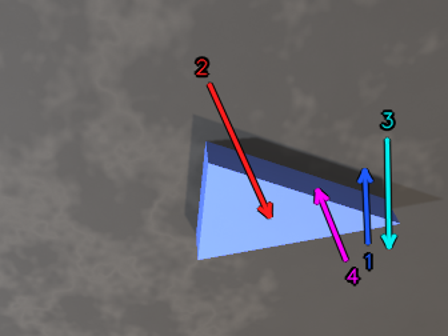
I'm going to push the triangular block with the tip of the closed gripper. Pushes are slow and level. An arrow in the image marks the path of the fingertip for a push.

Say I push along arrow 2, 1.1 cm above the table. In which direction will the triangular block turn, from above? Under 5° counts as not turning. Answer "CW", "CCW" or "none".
CCW
